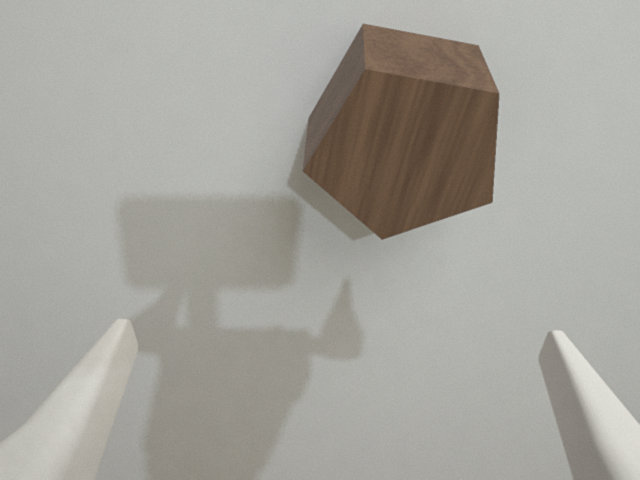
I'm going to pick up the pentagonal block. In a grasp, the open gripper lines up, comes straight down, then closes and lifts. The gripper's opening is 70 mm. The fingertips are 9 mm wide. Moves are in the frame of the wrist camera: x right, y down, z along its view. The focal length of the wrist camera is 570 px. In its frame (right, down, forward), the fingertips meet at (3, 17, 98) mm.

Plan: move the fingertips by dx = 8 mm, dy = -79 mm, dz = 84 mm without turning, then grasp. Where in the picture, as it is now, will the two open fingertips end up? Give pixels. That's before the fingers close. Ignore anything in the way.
(245, 45) and (464, 48)

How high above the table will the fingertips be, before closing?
7 mm

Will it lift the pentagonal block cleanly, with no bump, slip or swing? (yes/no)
no
